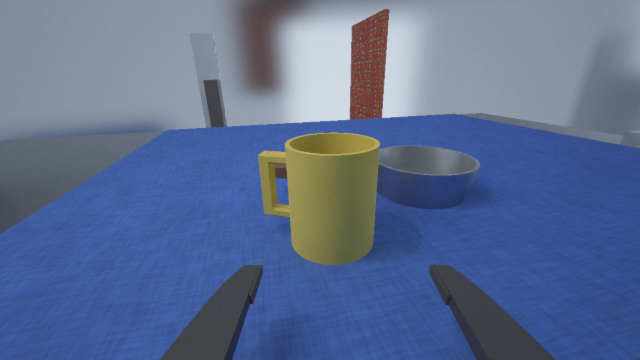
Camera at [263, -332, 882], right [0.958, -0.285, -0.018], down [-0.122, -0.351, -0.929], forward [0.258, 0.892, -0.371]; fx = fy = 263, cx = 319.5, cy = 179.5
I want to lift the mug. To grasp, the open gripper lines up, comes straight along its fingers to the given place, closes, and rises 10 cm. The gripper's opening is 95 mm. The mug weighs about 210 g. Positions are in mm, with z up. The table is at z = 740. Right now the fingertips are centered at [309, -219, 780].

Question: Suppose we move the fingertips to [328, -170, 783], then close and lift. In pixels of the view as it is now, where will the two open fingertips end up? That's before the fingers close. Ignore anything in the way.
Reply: [281, 218] and [407, 217]

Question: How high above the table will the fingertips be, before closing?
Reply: 43 mm

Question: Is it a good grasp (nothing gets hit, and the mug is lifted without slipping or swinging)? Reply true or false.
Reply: false
